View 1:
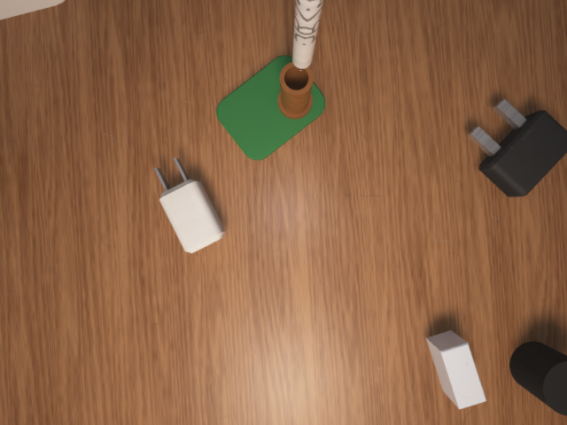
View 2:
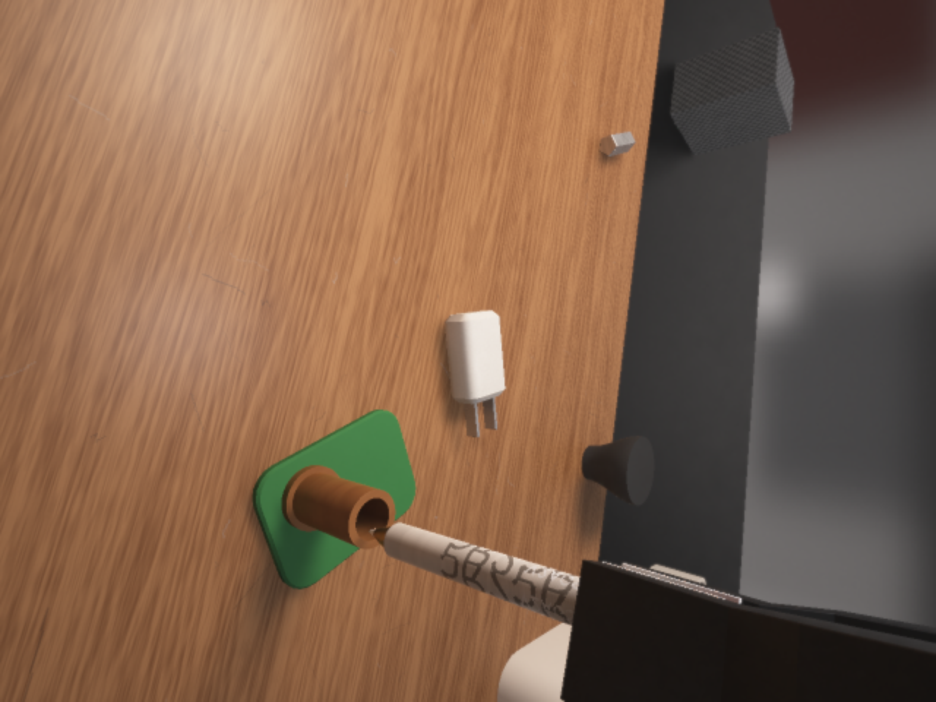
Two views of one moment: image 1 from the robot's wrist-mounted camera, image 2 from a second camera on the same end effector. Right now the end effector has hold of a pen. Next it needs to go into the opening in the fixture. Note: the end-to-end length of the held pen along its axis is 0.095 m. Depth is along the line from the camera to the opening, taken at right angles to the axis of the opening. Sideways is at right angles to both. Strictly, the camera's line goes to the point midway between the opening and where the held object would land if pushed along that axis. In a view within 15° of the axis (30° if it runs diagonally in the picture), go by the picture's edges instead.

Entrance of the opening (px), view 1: (296, 78)
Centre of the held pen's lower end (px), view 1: (300, 69)
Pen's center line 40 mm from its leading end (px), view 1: (306, 20)
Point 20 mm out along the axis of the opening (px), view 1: (297, 57)
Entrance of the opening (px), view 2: (372, 519)
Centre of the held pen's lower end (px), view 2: (370, 531)
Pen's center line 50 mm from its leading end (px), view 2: (513, 579)
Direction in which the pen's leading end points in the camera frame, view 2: [-0.75, 0.03, 0.66]
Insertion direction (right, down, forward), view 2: [-0.75, 0.00, 0.66]
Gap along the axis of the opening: 3 mm
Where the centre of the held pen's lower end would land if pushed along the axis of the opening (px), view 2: (364, 529)
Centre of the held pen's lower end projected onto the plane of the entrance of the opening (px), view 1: (300, 72)

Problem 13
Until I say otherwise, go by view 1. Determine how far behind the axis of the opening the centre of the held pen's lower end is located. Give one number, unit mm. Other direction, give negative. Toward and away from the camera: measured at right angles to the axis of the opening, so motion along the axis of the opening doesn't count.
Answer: 3

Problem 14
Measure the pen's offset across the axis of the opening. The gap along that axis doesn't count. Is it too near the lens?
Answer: No

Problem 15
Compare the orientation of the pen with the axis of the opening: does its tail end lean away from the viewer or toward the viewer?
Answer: Toward

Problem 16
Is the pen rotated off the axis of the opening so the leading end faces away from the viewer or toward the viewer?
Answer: Away

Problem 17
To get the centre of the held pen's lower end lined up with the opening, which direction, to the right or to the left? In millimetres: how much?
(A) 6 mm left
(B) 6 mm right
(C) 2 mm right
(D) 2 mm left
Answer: D

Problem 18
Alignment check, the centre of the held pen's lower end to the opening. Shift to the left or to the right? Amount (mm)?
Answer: Left, 2 mm
